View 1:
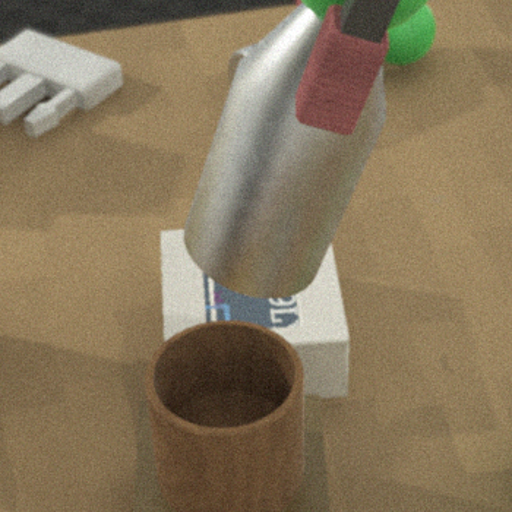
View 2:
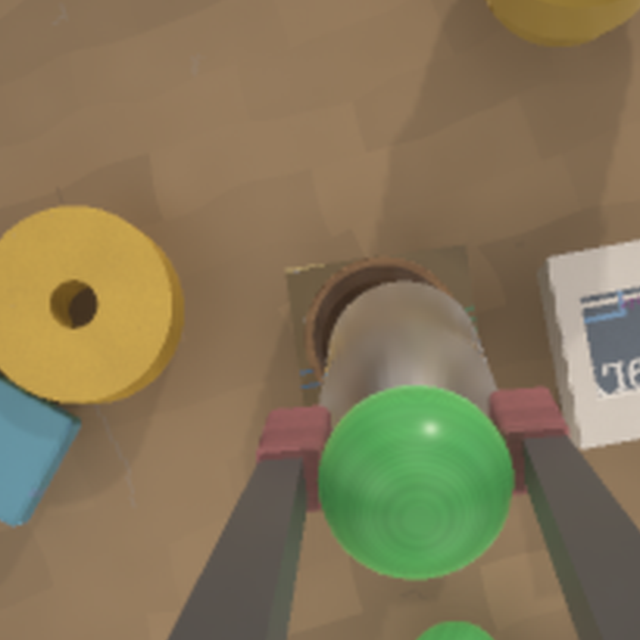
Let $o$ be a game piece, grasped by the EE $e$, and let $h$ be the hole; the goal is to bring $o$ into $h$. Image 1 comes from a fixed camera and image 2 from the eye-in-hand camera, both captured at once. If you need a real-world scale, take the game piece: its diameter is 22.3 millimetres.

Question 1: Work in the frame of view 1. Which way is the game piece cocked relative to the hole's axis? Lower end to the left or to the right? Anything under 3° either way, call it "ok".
Left
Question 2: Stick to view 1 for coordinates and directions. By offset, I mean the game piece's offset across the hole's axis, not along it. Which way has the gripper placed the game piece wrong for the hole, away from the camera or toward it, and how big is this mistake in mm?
Away from the camera, 2.9 mm.
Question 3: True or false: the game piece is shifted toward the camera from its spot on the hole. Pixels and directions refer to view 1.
False
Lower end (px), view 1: (250, 250)
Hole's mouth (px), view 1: (224, 374)
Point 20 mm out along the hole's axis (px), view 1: (218, 288)
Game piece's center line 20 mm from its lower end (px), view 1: (288, 152)
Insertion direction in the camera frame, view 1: [0.03, 0.71, 0.70]
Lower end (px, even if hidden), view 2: (404, 355)
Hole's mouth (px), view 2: (383, 336)
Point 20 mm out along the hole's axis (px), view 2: (379, 325)
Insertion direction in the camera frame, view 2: [0.01, -0.02, 1.00]
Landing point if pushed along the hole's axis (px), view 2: (405, 364)
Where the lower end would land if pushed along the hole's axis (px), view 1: (255, 359)
